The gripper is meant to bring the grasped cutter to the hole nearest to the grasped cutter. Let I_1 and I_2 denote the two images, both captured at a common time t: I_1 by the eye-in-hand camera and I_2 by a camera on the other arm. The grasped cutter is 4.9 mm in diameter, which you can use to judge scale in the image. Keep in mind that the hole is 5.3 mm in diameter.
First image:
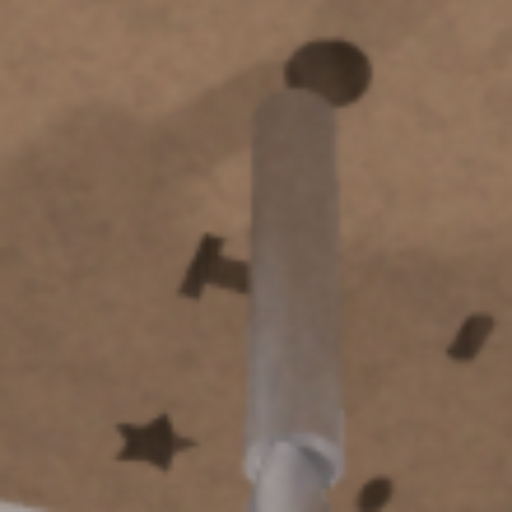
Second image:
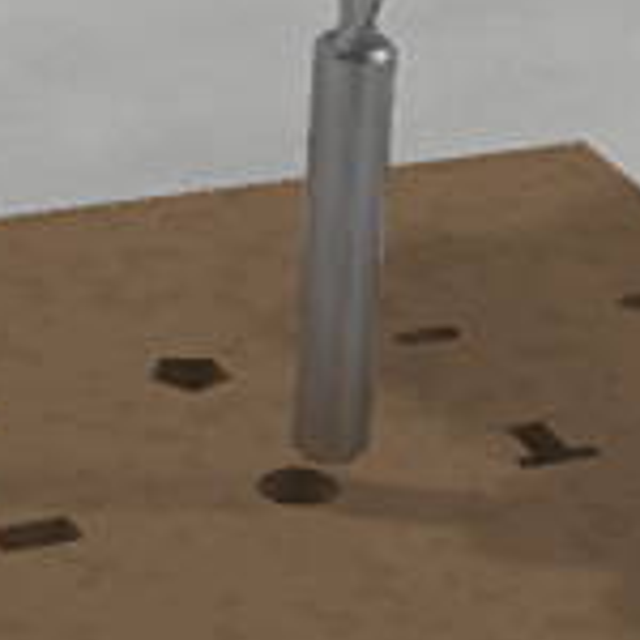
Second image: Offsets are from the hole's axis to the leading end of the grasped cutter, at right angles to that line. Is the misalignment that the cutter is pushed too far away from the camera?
No
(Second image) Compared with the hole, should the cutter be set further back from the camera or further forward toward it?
Further back
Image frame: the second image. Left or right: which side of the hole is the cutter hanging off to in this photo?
right
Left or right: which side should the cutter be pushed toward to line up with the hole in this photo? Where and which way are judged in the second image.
left
